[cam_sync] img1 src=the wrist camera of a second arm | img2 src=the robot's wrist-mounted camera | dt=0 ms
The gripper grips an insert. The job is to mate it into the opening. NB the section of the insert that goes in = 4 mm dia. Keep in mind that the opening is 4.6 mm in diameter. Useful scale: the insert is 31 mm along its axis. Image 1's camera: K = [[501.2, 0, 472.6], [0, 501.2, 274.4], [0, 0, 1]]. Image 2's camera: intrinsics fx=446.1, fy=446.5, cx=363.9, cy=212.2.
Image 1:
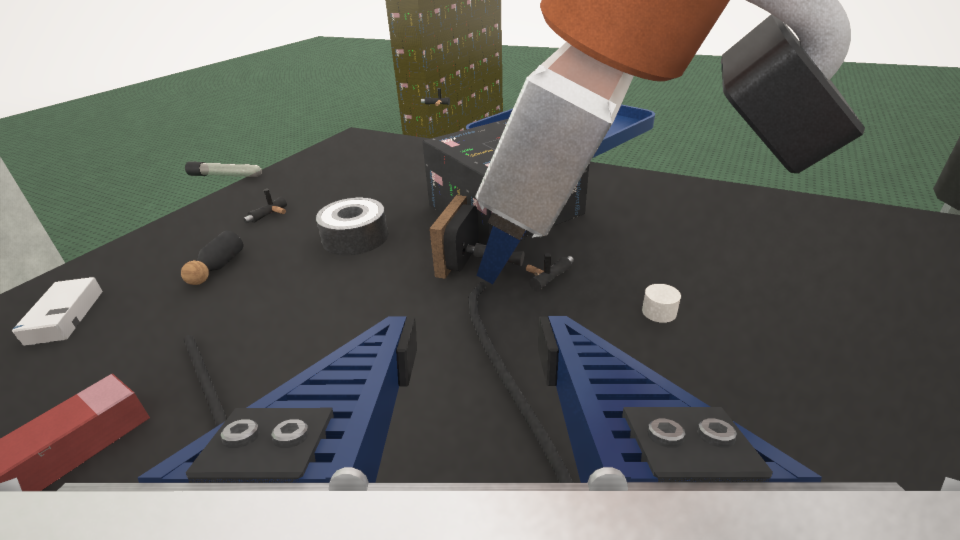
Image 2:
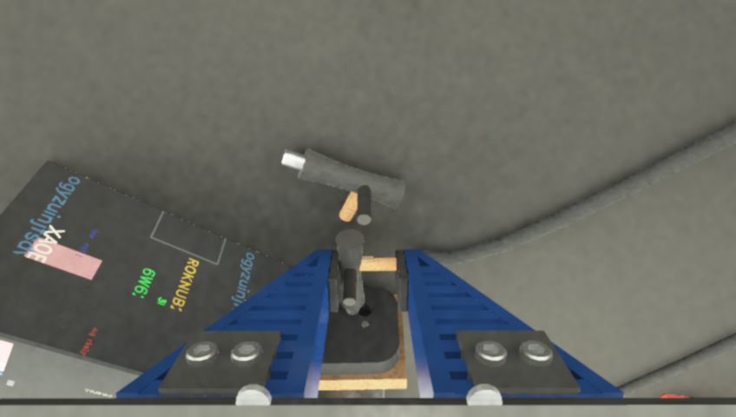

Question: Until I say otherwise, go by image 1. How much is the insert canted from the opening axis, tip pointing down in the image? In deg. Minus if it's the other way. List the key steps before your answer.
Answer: Tip at (467, 248)
30 mm back along its center line: (519, 258)
If it were straight, that would be at (520, 255)
The difference has a component of 3.0 px down in the image
At about 1.87 px/mm, that's 3.0 / 1.87 = 1.6 mm
Its tail end leans asin(1.6 / 30) = 3° that way, so its tip points up in the image
Final answer: -3
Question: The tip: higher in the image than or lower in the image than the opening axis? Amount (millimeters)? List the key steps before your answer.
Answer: Tip at (467, 248), opening at (463, 252)
Gap along the axis ≈ 1.0 mm
Pushed straight in, it lands at (465, 248)
Its miss has a component of 4.4 px up in the image
Scale that way ≈ 1.82 px/mm
Offset = 4.4 / 1.82 = 2.4 mm
Final answer: Higher, 2.4 mm
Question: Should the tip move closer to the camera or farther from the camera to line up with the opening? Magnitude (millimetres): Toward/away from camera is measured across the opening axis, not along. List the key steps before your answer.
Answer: Image 1: tip at (467, 248), opening at (463, 252)
Image 2: tip at (352, 309), opening at (365, 310)
Let g be the gap along the axis, d the offset away from image 1's camera, and s the offset downward in image 1
s ≈ -2.4 mm
In image 1 it looks 1.9 mm out along the axis: 0.95 g + 0.31 d = 1.9
In image 2 it looks -3.9 mm across the axis (right is positive): -0.8 d + 0.61 s = -3.9
Solving: g = 1.0 mm, d = 3.0 mm
Final answer: Closer, 3.0 mm
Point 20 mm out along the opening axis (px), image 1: (498, 256)
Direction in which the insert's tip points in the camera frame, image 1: [-0.94, -0.20, 0.29]
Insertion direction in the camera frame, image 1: [-0.95, -0.14, 0.29]
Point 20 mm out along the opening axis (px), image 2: (362, 270)
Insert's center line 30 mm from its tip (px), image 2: (349, 242)
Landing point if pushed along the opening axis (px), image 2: (352, 311)
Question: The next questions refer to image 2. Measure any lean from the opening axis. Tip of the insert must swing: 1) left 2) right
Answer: 2
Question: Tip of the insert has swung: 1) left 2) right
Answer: 1
